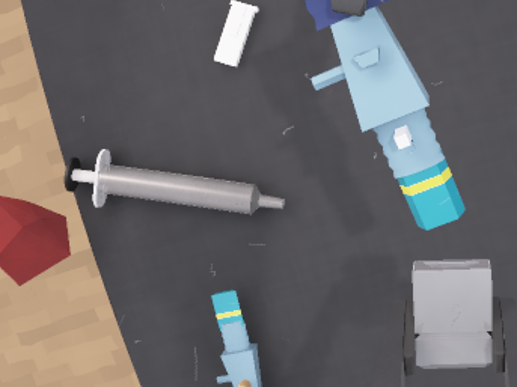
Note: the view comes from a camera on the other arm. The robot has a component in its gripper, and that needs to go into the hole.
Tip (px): (442, 221)
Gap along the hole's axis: 10 mm
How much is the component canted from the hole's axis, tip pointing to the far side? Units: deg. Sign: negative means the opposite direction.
9
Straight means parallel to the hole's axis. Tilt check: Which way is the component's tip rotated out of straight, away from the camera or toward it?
The tip is rotated 9° away from the camera.
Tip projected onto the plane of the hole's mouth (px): (443, 265)
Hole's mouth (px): (451, 264)
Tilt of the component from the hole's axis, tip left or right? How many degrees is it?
19 degrees right
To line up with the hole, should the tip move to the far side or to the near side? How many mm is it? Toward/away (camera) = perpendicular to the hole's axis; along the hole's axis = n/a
0 mm
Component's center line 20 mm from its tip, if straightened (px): (439, 135)
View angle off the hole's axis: 74 degrees
